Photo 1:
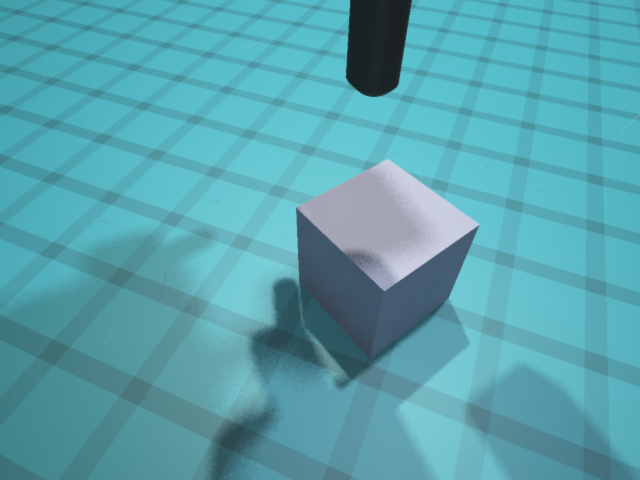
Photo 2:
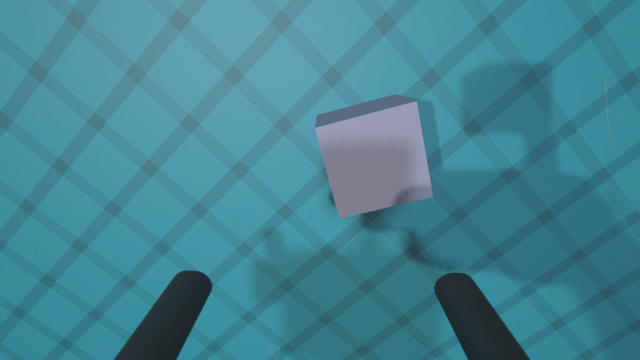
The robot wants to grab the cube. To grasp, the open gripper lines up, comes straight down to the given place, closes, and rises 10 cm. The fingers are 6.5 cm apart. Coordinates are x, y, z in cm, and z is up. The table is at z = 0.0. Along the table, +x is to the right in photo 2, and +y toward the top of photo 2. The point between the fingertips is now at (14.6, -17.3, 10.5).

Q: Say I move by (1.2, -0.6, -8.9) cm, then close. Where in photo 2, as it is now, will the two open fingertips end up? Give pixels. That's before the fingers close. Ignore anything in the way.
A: (286, 196) and (403, 196)

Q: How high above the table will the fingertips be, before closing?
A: 1.6 cm

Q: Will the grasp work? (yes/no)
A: no

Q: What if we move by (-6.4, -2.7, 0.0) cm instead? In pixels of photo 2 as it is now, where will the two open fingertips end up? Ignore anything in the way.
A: (25, 350) and (224, 352)

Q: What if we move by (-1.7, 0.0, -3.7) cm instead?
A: (200, 226) and (360, 227)

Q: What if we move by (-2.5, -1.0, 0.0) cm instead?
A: (135, 308) and (345, 310)

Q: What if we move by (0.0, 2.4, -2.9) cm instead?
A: (233, 176) and (413, 177)

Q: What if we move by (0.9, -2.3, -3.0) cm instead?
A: (264, 286) and (425, 287)

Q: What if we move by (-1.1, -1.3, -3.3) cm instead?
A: (216, 260) and (376, 261)

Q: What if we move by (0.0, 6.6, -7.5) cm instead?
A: (251, 57) and (396, 58)
